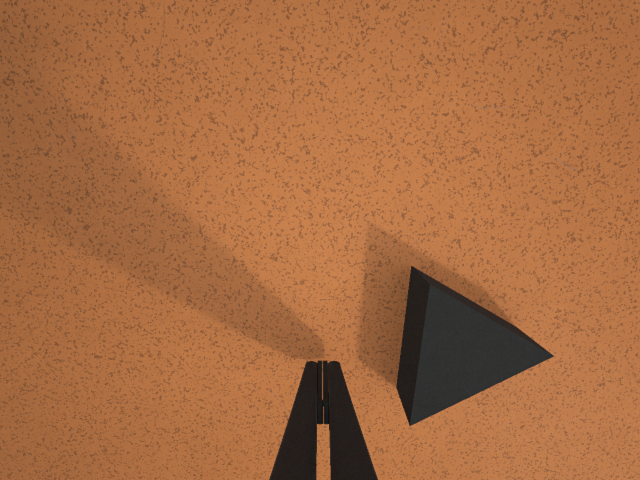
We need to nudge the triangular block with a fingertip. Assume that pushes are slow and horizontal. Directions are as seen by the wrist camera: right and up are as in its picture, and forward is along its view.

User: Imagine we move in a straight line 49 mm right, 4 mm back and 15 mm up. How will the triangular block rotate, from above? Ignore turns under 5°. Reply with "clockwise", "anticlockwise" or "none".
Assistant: none

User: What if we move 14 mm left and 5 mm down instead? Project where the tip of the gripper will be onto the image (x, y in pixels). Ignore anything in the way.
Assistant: [294, 378]
